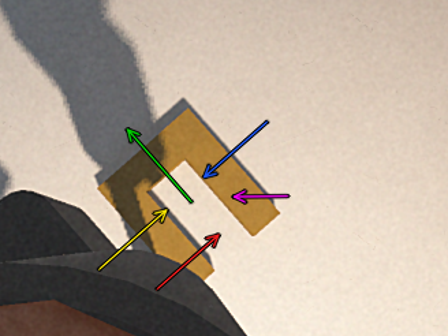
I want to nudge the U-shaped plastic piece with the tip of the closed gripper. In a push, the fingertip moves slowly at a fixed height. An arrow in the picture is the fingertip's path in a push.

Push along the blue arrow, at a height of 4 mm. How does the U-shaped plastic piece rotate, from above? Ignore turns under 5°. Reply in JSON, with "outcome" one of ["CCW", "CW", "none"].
{"outcome": "none"}
